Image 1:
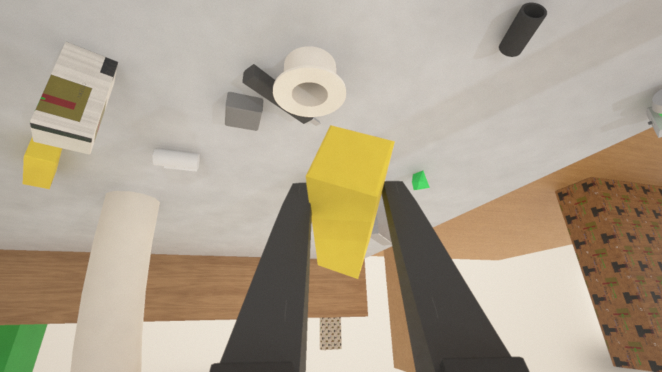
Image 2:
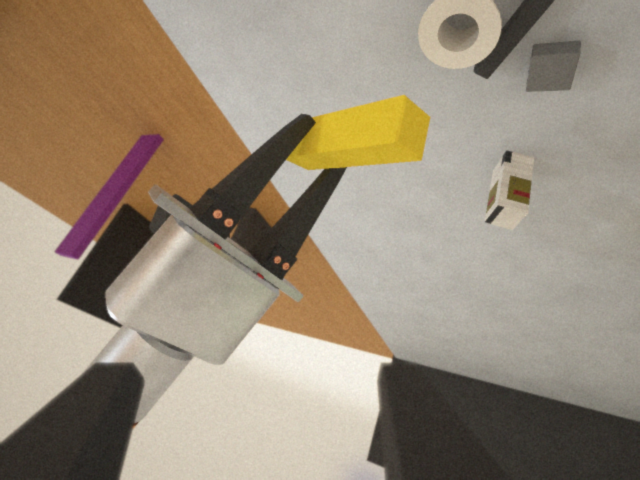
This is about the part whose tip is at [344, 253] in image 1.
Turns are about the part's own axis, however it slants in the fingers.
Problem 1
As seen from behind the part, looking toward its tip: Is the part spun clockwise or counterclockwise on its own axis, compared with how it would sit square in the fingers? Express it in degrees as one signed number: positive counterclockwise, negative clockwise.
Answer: -20.5
